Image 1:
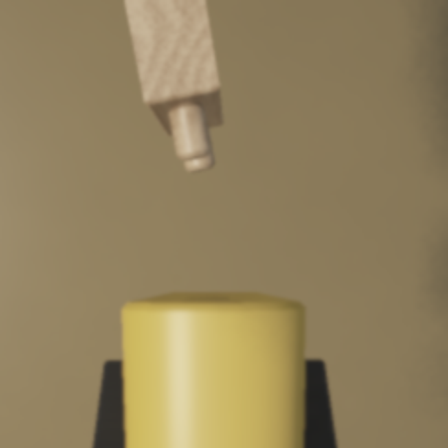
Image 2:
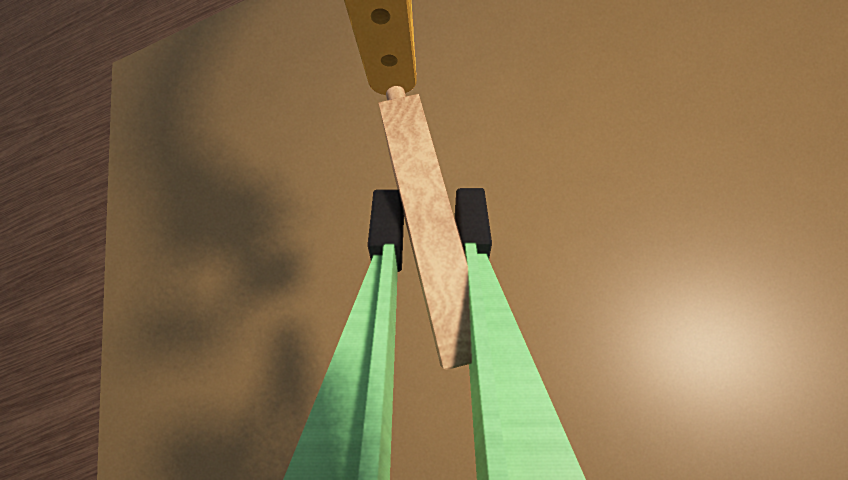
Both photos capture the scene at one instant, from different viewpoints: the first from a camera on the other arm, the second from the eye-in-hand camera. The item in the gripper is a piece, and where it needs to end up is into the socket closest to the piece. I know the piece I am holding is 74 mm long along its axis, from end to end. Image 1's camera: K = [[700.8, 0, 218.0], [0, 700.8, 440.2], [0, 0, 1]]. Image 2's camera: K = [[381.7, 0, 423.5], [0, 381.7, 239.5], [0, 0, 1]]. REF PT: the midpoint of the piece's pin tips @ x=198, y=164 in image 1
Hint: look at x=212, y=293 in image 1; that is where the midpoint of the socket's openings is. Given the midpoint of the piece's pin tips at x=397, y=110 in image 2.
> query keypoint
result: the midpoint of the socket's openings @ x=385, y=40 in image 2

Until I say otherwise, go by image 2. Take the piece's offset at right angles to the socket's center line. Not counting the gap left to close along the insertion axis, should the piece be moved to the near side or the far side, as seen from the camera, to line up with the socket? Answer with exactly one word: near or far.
near
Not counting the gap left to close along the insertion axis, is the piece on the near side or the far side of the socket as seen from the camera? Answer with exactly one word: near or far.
far
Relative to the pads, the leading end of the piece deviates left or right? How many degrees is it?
left, 13°
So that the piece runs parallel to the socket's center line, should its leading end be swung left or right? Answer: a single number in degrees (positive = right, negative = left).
10
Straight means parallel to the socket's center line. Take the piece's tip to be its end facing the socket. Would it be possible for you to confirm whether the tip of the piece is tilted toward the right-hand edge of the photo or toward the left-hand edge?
It is tilted toward the left-hand edge.
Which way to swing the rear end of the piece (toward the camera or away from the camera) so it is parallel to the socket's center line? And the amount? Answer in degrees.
away, 4°
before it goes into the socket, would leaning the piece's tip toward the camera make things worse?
no
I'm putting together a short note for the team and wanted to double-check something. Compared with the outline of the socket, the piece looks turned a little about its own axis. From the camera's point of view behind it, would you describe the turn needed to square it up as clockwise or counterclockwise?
Counterclockwise
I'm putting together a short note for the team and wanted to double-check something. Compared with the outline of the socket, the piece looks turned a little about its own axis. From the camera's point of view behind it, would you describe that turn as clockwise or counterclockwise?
Clockwise
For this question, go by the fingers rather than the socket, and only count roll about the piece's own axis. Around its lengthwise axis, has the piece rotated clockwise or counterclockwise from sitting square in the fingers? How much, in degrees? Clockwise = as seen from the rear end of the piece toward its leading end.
0°
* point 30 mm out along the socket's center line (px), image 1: x=210, y=90
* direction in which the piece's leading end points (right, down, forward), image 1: [0.18, 0.95, 0.26]
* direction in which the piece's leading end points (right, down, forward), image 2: [-0.24, -0.93, 0.29]
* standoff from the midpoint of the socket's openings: 20 mm
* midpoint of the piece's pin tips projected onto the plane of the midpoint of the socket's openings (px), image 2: x=394, y=52
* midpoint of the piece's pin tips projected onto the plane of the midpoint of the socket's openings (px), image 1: x=199, y=293
